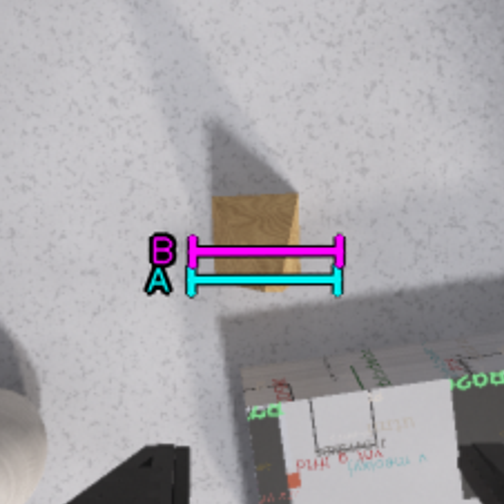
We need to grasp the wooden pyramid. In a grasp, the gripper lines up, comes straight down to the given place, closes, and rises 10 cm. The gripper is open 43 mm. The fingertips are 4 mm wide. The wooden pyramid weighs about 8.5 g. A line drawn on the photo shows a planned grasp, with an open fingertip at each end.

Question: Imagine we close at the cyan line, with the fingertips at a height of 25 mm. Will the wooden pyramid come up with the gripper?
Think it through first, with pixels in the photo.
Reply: Open fingertips: (191, 279) and (337, 279)
Way in: clear.
The fingers overlap it by 15 mm from their tips.
Width at the pads: 13 mm
Once gripped, the pads press on it about 15° from head-on.
Weight: about 8.5 g
Center of mass: (260, 248), 5 mm horizontally from the middle of where it's gripped
The pads can hold that.
Answer: Yes
